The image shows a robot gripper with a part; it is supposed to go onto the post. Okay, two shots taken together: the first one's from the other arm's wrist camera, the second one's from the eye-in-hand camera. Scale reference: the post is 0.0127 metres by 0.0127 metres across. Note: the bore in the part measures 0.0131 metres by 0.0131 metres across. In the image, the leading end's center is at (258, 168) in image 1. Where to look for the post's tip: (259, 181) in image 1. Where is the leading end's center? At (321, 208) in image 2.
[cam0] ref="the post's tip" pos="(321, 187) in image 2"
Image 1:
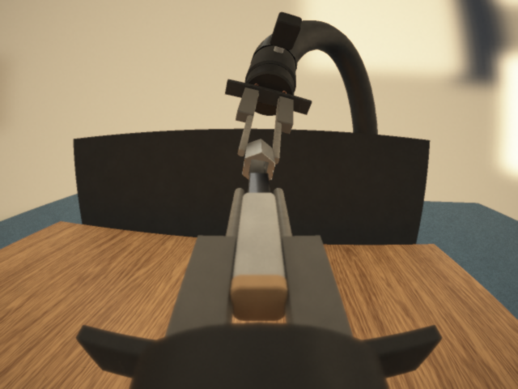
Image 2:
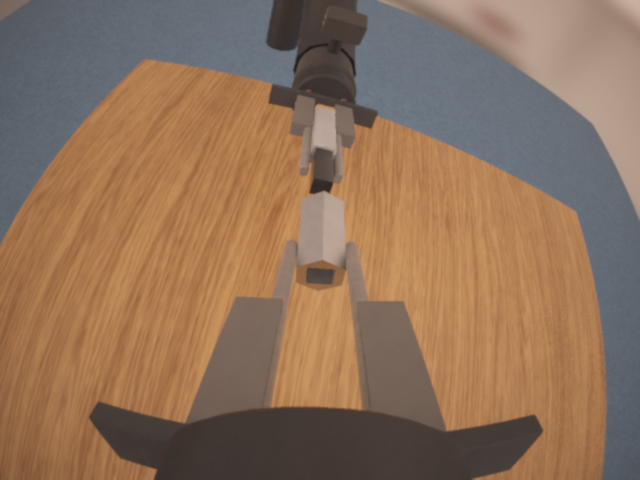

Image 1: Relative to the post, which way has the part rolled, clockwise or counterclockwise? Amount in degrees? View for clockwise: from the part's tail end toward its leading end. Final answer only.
10° counterclockwise
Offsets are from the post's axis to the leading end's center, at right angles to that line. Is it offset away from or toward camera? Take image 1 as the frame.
Toward
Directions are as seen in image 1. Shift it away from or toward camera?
Away
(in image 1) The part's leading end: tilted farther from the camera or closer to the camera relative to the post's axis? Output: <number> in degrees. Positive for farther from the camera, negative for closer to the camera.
-1
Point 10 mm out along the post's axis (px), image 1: (259, 176)
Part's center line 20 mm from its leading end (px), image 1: (258, 160)
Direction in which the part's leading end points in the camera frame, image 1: [0.01, 0.41, -0.91]
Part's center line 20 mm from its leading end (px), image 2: (321, 234)
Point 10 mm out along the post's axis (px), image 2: (320, 198)
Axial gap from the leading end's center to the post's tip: 20.5 mm
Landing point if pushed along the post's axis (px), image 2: (322, 185)
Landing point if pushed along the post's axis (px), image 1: (258, 179)
